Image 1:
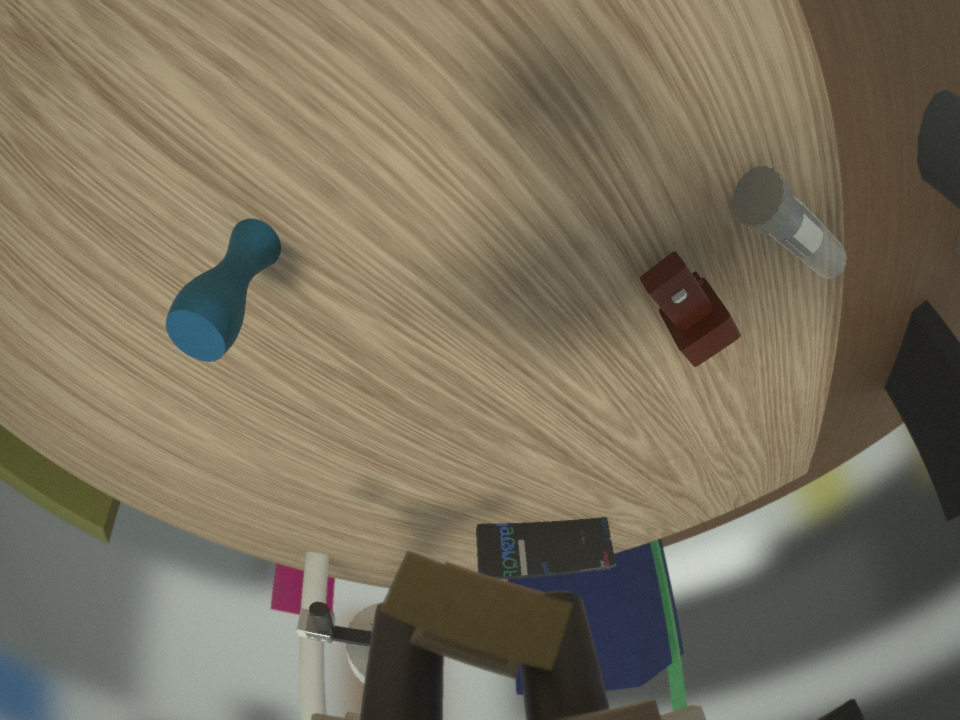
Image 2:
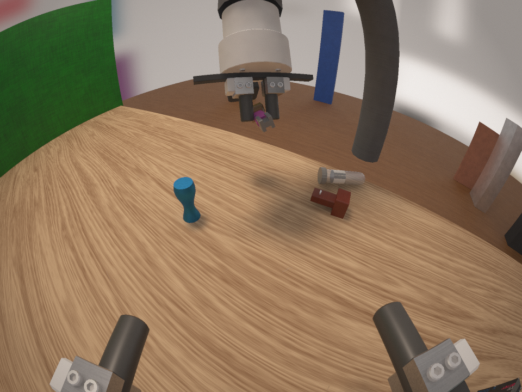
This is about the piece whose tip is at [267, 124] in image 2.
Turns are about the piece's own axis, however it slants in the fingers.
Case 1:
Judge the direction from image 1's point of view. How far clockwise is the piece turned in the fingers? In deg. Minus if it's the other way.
22.6
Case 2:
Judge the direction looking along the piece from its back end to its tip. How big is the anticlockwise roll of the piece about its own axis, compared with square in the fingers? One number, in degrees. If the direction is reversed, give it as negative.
-22.6
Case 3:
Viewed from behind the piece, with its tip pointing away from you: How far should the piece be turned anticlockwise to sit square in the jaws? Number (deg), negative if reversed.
22.6
